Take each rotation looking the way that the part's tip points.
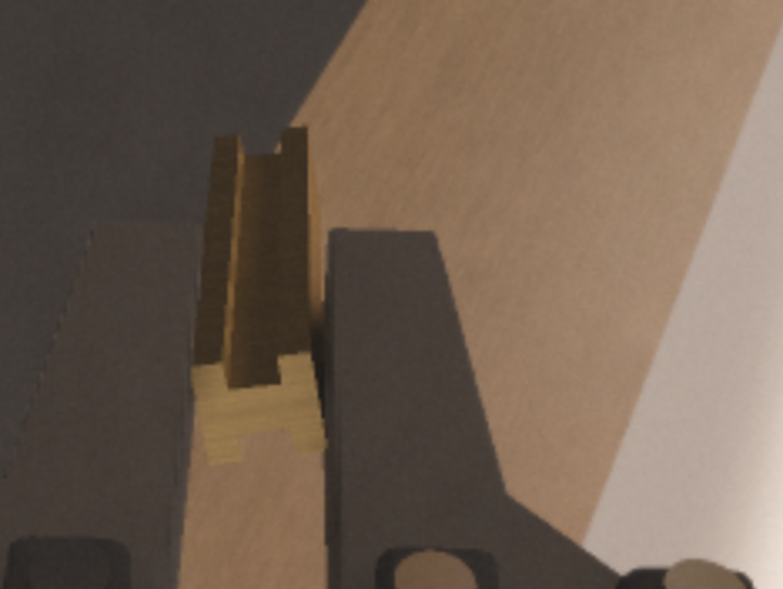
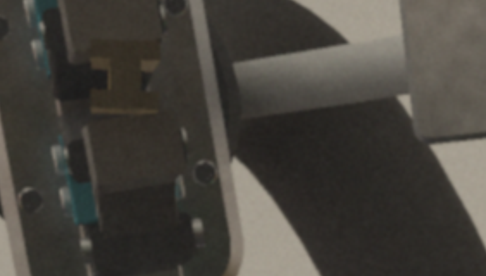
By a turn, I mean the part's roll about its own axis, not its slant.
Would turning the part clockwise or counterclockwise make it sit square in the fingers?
Clockwise
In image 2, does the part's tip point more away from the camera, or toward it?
Toward
